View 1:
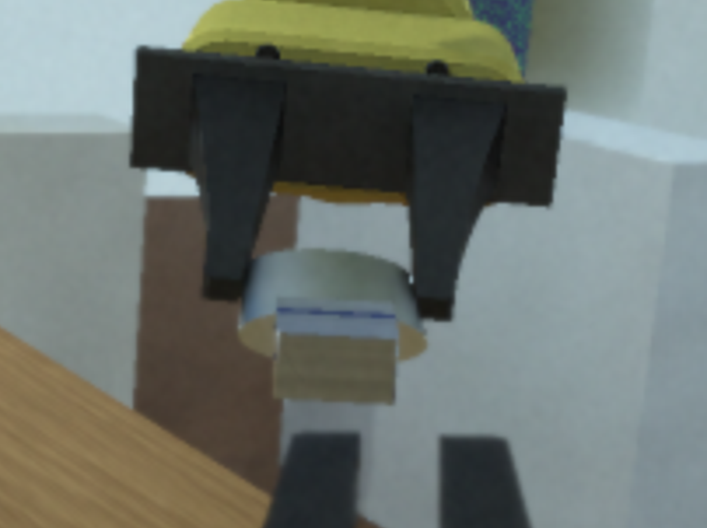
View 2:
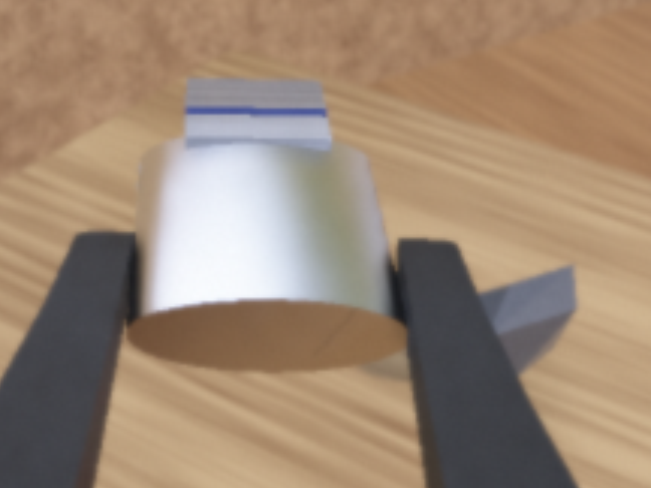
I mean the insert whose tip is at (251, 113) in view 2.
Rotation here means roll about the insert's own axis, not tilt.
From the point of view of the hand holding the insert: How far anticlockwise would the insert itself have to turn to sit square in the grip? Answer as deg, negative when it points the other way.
+1
